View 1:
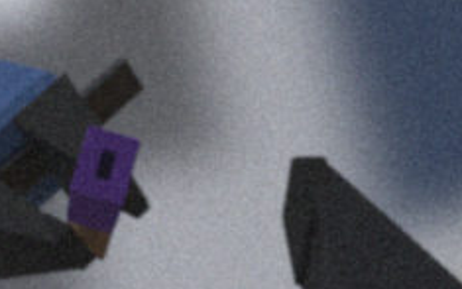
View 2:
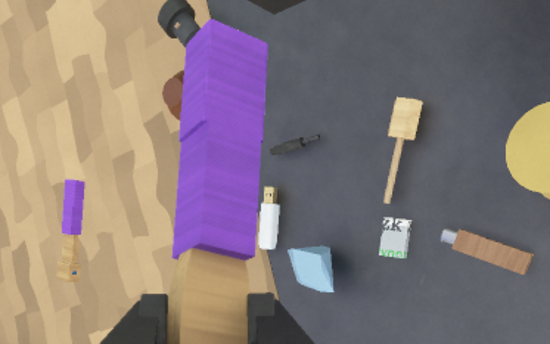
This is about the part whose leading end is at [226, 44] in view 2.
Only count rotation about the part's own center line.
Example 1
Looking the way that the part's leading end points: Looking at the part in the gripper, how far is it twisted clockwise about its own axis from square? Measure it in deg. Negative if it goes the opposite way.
30
